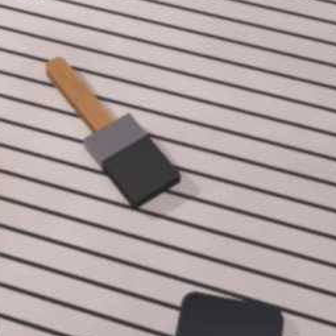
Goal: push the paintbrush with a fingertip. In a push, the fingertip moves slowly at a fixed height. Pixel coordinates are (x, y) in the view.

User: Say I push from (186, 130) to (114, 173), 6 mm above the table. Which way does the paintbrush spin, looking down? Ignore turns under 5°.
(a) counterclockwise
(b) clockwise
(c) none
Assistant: b
